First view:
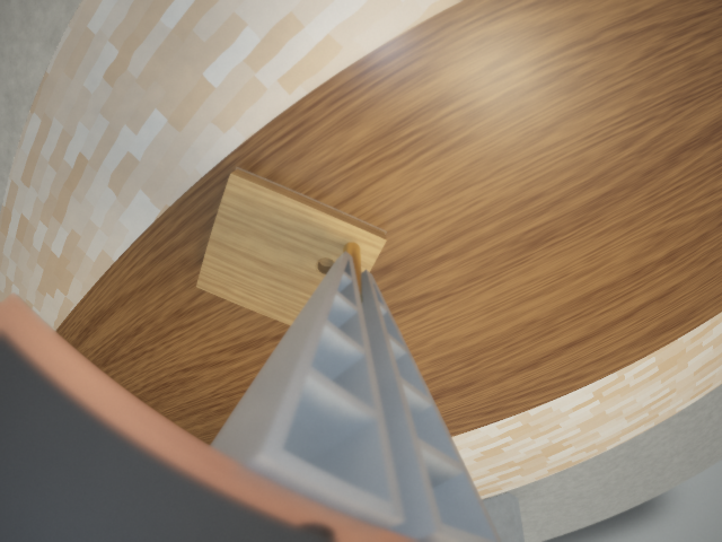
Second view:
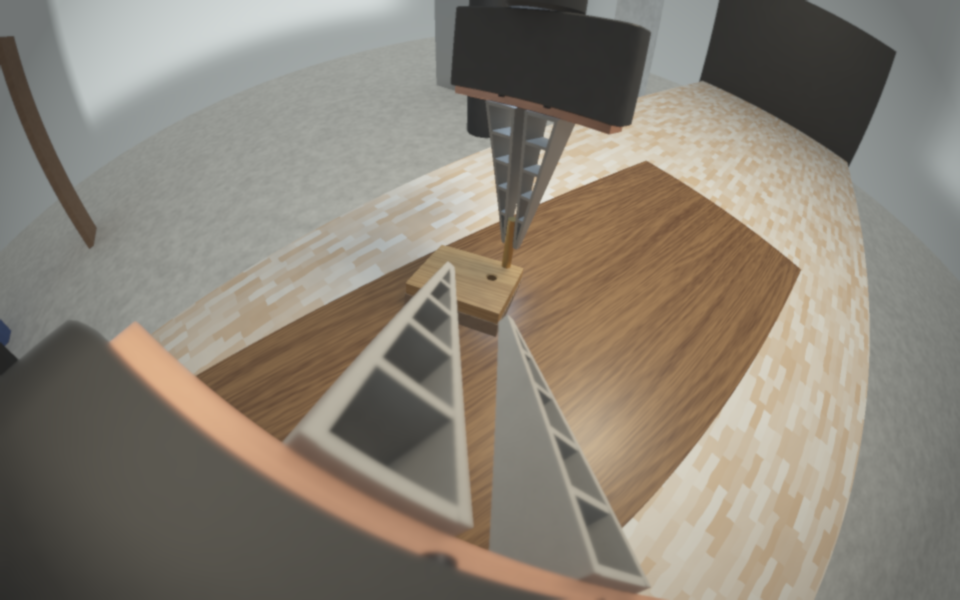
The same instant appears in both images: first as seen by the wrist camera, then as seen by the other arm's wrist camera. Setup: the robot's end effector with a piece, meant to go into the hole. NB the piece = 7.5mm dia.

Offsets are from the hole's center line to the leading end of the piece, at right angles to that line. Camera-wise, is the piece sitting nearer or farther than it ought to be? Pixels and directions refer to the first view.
nearer

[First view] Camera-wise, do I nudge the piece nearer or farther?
farther

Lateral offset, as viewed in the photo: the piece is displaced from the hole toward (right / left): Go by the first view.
Right

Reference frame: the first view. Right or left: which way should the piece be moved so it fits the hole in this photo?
left

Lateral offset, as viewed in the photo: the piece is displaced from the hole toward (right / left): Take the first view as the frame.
Right
